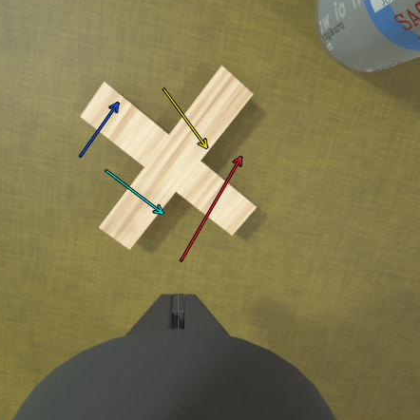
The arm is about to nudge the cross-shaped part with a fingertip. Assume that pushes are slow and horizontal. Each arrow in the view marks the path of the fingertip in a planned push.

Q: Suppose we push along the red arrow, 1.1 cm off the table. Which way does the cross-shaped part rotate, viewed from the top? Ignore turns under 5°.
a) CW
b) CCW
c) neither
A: b
